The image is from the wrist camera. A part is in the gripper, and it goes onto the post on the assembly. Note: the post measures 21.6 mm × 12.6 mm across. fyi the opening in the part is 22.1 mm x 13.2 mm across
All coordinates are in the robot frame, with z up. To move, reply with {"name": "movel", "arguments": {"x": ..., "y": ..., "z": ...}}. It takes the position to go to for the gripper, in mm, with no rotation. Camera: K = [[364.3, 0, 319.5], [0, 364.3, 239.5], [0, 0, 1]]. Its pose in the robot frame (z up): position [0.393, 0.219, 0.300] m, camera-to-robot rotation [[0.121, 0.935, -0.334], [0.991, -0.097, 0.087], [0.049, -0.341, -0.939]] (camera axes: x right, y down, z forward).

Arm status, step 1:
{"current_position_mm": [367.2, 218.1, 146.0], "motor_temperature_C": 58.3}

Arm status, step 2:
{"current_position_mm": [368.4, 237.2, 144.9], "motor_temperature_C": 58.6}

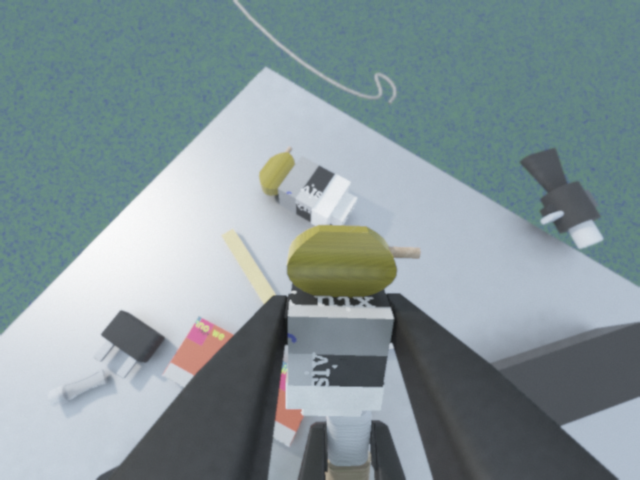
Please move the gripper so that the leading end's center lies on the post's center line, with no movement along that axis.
{"name": "movel", "arguments": {"x": 367.7, "y": 246.3, "z": 143.8}}

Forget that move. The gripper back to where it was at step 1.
{"name": "movel", "arguments": {"x": 367.2, "y": 218.1, "z": 146.0}}
